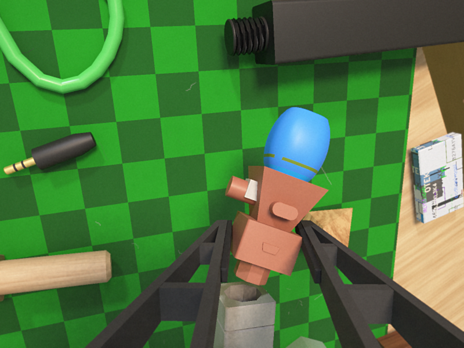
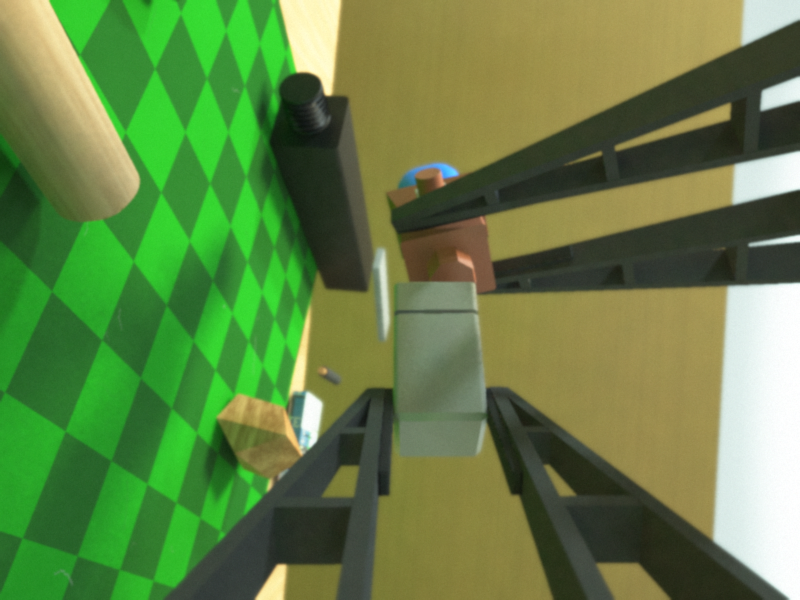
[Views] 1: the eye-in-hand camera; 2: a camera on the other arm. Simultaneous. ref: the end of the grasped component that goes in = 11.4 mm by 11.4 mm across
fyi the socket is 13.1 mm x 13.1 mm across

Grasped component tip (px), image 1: (249, 278)
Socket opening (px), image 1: (242, 292)
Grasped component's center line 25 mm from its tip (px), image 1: (272, 211)
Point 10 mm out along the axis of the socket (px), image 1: (244, 267)
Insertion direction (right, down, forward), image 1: [-0.05, 0.99, 0.15]
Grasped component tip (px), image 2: (453, 281)
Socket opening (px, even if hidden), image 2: (433, 306)
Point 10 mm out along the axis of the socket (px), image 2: (432, 274)
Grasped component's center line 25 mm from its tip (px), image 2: (441, 236)
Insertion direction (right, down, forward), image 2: [0.00, 0.79, -0.62]
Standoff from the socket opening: 7.9 mm
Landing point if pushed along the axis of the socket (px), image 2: (454, 305)
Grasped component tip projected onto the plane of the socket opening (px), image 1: (247, 299)
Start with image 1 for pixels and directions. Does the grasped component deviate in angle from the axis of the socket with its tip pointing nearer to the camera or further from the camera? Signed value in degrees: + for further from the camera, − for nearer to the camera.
-11.3
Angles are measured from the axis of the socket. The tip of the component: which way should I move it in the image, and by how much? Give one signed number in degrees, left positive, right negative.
-16.5°
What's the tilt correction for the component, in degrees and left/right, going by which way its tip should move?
16.5° right
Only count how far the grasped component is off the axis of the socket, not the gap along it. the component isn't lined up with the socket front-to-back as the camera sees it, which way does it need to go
back, away from the camera
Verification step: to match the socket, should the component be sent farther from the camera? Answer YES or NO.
YES
